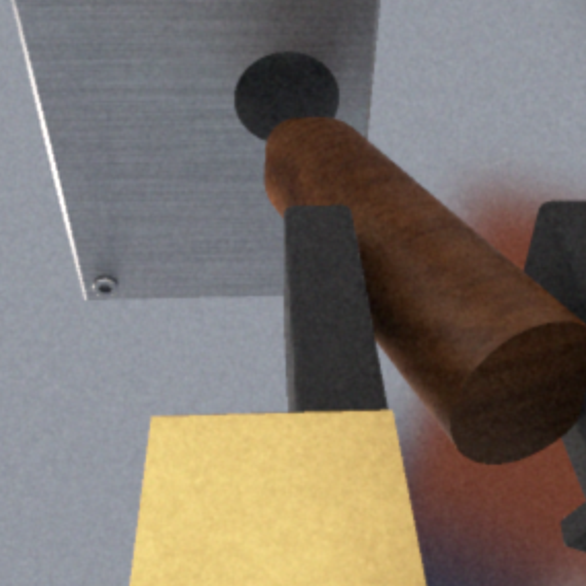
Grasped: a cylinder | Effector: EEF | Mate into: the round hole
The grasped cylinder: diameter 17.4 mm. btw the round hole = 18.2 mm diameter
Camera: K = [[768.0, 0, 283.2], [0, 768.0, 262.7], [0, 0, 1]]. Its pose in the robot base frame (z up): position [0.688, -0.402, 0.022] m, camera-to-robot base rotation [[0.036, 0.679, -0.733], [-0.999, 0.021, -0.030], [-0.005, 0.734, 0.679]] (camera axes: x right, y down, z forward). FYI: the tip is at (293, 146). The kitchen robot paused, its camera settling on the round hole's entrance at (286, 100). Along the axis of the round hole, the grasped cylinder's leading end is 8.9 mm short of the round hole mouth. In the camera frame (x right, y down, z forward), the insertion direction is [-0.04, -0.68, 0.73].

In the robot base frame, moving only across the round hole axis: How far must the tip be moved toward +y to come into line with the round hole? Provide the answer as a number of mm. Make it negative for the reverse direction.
0.8

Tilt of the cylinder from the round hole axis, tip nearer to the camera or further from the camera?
further

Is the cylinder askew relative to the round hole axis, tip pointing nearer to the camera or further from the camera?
further

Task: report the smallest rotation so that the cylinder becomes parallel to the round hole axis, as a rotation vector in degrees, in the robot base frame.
[0, -11, 17]

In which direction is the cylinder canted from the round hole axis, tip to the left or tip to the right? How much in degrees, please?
18 degrees left

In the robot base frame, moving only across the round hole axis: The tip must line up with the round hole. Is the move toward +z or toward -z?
-z

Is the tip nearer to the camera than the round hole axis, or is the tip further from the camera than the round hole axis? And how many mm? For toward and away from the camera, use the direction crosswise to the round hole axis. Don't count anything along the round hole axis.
3.6 mm further

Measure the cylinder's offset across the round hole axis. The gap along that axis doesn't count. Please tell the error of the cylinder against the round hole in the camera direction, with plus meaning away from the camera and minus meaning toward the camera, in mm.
+3.6 mm

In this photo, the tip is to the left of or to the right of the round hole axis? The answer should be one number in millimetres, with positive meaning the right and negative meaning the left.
0.6

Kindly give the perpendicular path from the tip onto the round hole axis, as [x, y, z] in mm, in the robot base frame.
[0.0, 0.8, -3.6]

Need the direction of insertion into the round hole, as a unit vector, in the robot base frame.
[-1.00, 0.00, 0.00]
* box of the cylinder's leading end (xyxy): [265, 117, 321, 174]
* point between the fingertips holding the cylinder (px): (435, 261)
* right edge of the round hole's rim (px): (339, 95)
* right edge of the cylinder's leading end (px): (321, 140)
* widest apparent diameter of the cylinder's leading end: 60 px
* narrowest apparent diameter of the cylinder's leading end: 52 px
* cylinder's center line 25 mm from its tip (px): (354, 211)
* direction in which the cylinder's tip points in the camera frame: [-0.33, -0.49, 0.81]
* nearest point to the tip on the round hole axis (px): (288, 128)
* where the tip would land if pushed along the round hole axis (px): (291, 118)
